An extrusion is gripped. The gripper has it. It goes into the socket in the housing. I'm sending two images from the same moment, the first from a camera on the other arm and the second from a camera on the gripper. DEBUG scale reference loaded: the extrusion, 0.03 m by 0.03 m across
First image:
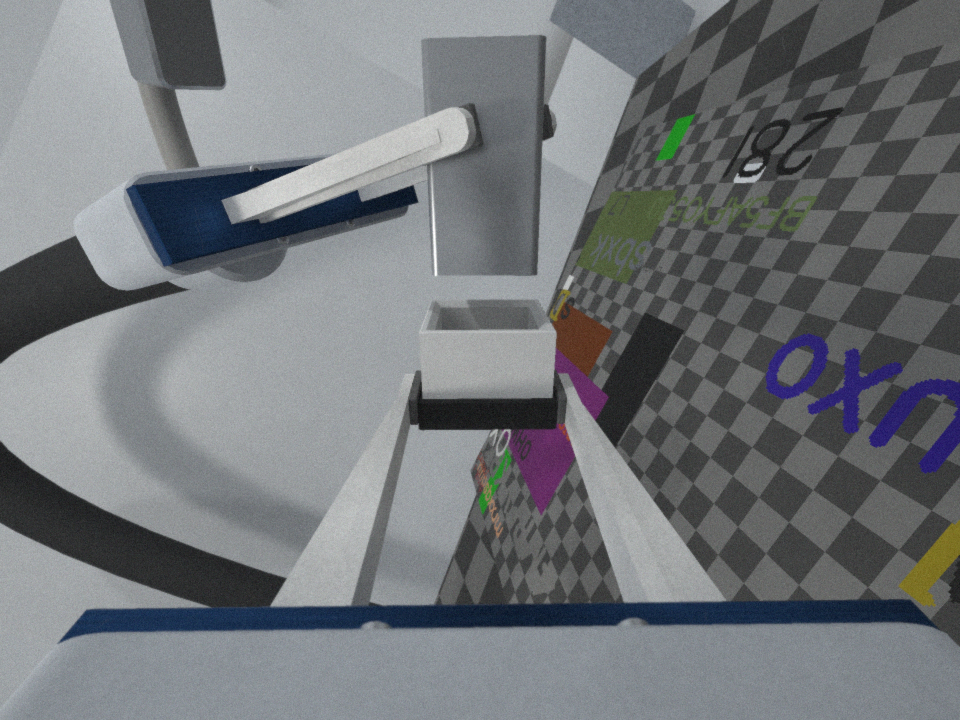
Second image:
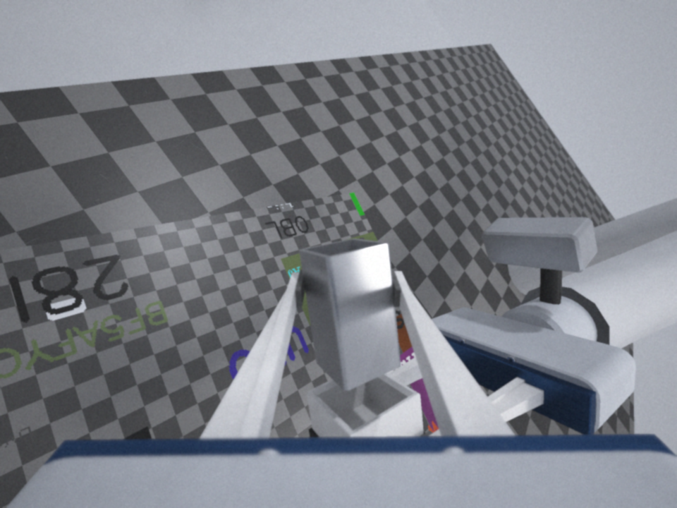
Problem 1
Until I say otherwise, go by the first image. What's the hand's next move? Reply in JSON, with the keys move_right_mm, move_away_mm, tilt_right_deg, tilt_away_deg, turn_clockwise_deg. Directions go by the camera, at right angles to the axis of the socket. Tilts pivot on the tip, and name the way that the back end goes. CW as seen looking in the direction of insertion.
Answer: {"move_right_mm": 0.0, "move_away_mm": 0.1, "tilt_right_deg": 0, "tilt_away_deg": 0, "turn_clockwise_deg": -4}

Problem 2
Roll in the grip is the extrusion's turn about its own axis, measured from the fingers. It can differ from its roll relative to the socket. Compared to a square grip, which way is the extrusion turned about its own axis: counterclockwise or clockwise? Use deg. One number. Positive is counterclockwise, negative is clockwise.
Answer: 28
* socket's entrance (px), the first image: (486,313)
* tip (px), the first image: (486,266)
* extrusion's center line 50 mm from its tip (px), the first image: (485,80)
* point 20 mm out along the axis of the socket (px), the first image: (486,250)
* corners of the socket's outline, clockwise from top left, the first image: (441,301), (529,301), (541,327), (433,327)
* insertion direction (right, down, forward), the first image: [0.00, 0.93, 0.36]
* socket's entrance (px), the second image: (360,392)
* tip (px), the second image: (357,363)
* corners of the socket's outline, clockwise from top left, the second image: (316,391), (366,366), (408,393), (352,426)
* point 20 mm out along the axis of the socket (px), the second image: (355,353)
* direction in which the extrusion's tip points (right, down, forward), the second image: [0.13, 0.97, 0.19]
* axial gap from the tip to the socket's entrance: 15.0 mm
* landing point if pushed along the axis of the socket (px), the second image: (360,392)
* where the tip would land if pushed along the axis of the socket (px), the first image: (486,313)

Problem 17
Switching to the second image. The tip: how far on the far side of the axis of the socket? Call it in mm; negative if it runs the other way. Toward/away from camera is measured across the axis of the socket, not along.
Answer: 0.0

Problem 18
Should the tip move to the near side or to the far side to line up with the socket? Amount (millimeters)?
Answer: 0.0 mm
